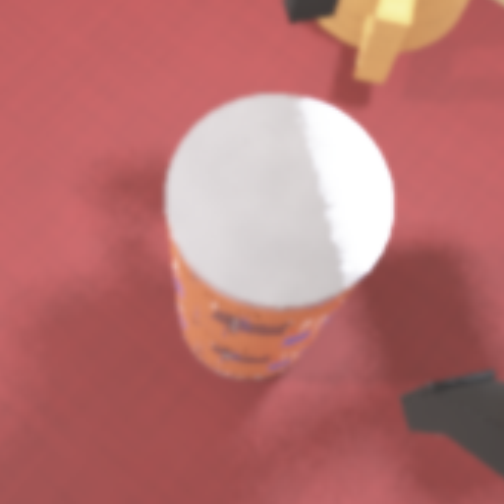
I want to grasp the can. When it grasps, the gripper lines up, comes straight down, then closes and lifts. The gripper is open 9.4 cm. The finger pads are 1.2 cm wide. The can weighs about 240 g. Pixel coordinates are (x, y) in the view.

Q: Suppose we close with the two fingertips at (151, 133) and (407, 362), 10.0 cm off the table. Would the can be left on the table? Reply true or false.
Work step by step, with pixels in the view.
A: Way in: clear.
The fingers overlap it by 3.4 cm from their tips.
Width at the pads: 5.2 cm
Once gripped, the pads press on it head-on.
Weight: about 240 g
Center of mass: (258, 267), 0.1 cm horizontally from the middle of where it's gripped
The pads can hold that.
Answer: false
